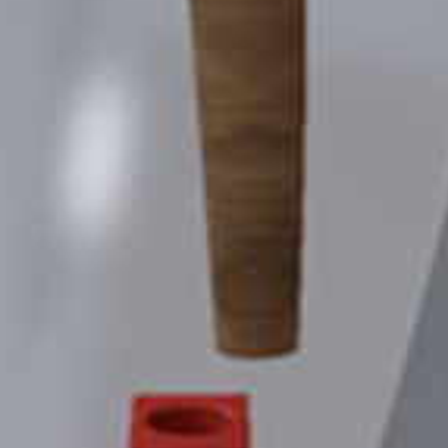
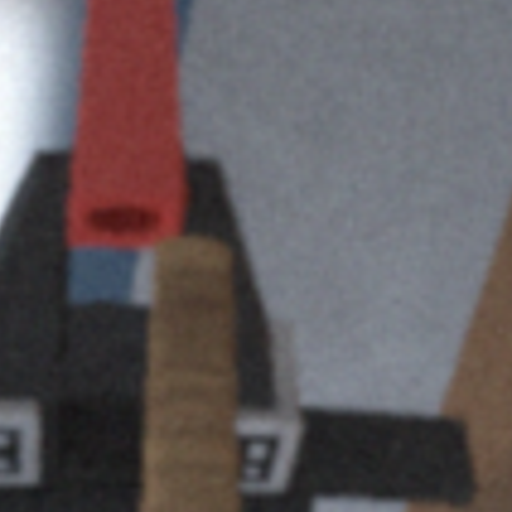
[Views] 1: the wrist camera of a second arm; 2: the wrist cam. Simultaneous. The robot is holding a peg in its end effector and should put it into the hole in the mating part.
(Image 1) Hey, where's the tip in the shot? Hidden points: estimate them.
(257, 349)
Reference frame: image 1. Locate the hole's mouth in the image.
(189, 418)
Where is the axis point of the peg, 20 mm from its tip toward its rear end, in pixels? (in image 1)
(253, 175)
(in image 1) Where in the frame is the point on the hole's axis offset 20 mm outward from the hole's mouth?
(180, 267)
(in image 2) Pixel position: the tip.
(193, 248)
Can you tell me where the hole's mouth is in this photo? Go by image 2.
(126, 222)
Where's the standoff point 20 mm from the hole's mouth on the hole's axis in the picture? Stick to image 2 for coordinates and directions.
(126, 336)
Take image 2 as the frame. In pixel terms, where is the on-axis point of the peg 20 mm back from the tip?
(192, 372)
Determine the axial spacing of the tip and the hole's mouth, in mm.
8
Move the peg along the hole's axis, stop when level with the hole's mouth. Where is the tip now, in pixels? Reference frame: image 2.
(190, 208)
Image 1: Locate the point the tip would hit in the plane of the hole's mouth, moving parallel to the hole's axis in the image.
(255, 400)
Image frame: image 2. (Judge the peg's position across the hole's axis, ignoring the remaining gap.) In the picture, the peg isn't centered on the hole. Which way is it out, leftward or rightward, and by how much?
Rightward, 7 mm
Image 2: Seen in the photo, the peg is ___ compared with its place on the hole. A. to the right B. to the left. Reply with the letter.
A
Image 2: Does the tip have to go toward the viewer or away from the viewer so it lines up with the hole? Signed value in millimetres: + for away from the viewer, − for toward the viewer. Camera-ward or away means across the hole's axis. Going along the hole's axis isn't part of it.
2
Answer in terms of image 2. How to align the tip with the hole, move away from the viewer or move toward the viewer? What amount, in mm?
2 mm away
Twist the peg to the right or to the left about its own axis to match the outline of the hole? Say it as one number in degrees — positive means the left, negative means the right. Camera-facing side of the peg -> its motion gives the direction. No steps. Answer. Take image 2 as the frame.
2
